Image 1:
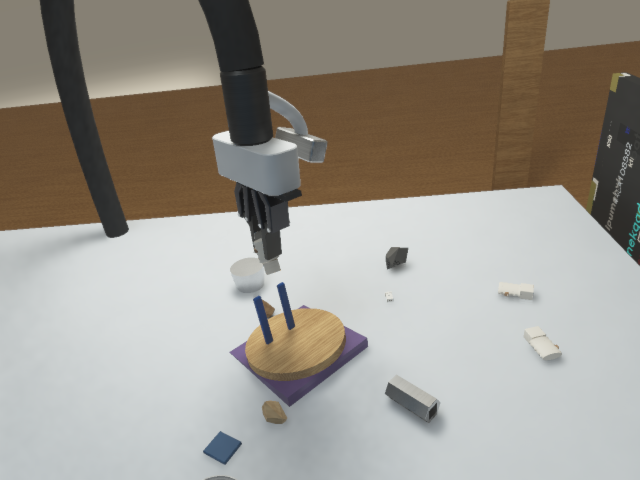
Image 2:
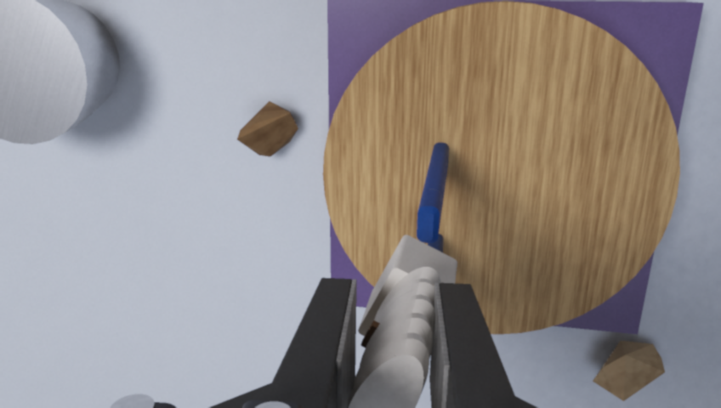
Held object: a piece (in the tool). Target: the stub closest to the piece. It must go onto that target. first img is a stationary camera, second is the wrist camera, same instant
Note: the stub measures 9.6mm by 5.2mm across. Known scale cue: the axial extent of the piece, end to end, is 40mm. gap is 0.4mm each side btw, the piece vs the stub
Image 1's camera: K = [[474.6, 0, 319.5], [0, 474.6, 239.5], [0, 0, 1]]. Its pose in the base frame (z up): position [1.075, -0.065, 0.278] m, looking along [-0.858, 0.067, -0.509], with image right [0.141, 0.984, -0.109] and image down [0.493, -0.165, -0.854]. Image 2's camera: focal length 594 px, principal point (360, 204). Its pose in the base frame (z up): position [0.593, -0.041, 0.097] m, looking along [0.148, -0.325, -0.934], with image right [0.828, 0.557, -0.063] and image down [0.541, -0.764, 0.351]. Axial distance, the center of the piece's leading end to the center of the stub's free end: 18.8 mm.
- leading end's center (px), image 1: (273, 270)
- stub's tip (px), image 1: (280, 283)
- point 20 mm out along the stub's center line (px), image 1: (276, 268)
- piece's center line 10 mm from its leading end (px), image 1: (270, 263)
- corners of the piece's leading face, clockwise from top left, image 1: (264, 270), (279, 265), (281, 270), (266, 275)
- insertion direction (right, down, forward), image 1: [0.18, 0.88, 0.43]
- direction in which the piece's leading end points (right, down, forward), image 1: [0.22, 0.88, 0.43]
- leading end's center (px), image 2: (413, 277)
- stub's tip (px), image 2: (427, 226)
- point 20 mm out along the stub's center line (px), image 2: (420, 263)
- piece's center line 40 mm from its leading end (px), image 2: (381, 405)
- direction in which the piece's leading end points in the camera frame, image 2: [0.20, -0.37, 0.91]
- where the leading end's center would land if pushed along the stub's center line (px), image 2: (420, 241)
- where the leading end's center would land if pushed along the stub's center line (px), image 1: (276, 284)

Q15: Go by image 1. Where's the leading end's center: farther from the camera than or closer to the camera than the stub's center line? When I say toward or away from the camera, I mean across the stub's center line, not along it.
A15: closer

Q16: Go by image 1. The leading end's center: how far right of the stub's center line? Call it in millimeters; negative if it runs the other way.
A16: -4.2

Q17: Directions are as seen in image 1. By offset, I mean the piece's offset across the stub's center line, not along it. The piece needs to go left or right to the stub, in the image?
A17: Right

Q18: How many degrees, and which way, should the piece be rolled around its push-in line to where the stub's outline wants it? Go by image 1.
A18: 25° counterclockwise.

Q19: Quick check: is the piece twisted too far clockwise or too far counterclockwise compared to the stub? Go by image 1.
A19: clockwise

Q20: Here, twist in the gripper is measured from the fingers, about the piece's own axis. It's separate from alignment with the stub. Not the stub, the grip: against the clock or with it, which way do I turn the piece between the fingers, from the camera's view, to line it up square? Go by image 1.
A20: against

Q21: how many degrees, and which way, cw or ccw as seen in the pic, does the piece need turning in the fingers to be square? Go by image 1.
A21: 24° ccw
